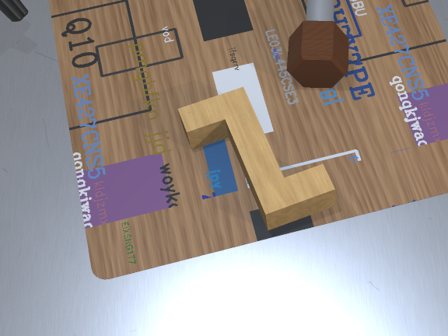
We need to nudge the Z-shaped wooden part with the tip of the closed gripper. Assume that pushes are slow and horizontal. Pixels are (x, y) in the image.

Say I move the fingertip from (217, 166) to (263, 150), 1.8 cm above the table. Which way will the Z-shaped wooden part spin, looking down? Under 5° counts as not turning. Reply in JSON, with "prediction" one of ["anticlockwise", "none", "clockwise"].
{"prediction": "none"}
